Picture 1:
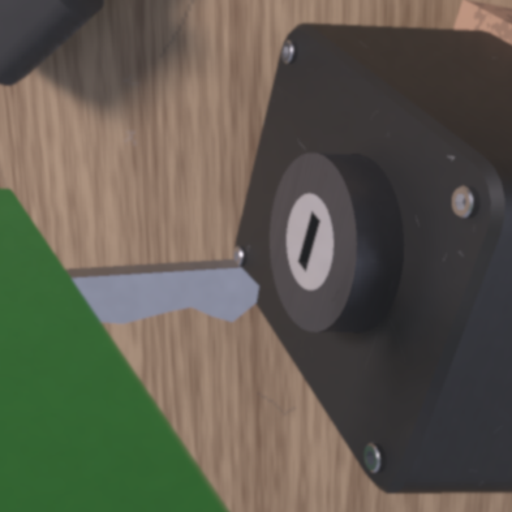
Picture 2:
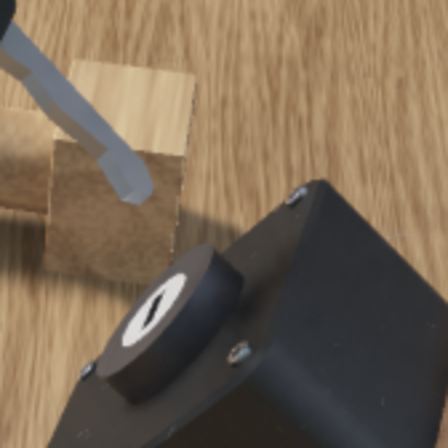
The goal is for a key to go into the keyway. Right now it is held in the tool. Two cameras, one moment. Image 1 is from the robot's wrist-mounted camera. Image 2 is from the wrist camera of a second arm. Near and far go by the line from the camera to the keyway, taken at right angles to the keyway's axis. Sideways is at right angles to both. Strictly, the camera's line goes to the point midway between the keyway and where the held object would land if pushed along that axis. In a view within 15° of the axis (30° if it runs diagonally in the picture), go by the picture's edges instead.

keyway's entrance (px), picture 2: (153, 310)
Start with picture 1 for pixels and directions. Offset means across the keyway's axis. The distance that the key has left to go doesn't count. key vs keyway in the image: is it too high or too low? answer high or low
low
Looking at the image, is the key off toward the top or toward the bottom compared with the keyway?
It's off toward the bottom of the image.
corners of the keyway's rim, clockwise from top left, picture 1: (312, 210), (320, 220), (306, 272), (298, 261)
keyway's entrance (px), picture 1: (309, 241)
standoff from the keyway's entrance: 14.2 mm
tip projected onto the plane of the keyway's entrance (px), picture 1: (352, 291)
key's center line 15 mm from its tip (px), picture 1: (148, 296)
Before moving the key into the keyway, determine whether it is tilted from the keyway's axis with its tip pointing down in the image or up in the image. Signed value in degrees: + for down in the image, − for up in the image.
-4.2
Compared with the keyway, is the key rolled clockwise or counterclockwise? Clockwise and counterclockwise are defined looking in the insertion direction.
counterclockwise
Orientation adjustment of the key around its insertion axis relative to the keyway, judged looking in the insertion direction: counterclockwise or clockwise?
clockwise
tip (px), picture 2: (146, 195)
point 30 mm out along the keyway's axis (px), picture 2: (12, 181)
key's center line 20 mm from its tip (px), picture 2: (53, 97)
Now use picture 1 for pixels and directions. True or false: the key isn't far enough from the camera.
True
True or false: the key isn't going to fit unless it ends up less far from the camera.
False
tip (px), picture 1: (253, 289)
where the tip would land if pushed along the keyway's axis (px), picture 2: (212, 259)
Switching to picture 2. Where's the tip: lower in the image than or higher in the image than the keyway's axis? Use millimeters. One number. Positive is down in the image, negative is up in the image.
-11.9
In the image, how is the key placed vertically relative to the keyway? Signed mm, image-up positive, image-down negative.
+11.9 mm
